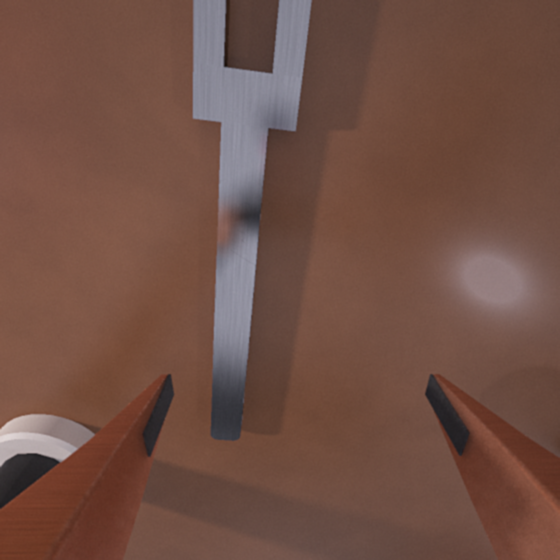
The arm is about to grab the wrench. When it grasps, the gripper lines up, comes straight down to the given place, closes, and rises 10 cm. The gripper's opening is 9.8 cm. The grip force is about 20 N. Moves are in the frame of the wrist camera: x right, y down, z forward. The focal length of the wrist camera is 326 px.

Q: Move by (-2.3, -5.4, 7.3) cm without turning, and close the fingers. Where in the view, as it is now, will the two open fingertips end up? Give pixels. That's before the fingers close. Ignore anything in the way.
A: (173, 257) and (335, 257)

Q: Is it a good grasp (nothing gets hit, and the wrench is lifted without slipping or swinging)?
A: Yes.

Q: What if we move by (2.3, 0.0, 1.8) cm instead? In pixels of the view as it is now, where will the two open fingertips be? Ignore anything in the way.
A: (238, 371) and (460, 371)

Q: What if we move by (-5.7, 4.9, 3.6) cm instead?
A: (81, 461) and (280, 460)

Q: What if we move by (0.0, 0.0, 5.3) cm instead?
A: (204, 353) and (383, 353)

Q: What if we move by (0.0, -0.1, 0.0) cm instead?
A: (172, 382) and (427, 382)

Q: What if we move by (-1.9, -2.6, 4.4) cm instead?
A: (164, 306) and (353, 307)

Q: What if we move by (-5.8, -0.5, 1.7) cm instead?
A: (52, 361) and (277, 361)

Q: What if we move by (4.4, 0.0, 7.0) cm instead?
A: (284, 347) and (447, 347)

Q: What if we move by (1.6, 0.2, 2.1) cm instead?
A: (224, 373) and (442, 373)
